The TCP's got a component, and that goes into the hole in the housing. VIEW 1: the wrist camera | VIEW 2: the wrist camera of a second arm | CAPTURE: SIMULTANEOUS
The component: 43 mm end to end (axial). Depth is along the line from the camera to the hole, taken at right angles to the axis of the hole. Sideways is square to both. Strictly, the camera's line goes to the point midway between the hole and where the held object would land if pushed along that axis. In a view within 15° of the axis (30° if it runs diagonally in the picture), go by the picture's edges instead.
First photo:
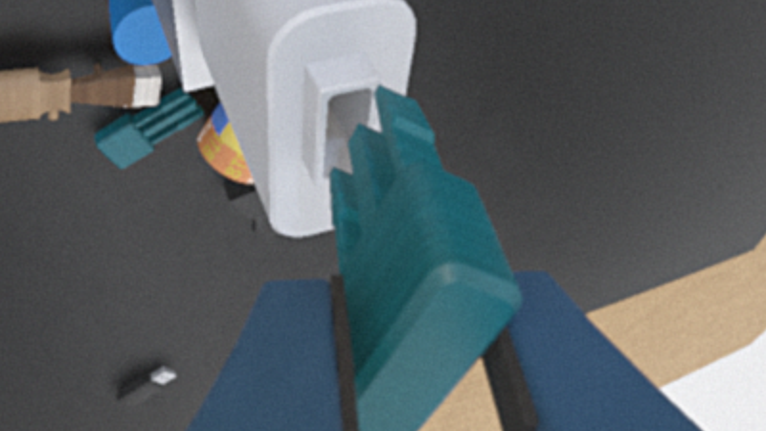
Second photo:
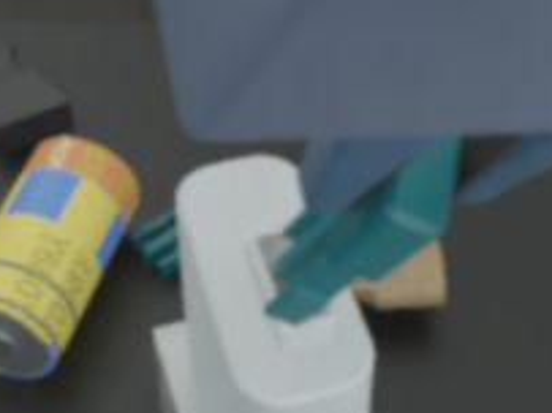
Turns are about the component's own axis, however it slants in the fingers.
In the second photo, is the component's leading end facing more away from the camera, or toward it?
away
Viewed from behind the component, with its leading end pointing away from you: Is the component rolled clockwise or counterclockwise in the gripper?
clockwise
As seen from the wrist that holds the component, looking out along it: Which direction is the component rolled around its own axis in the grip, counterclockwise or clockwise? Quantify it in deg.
clockwise, 27 degrees
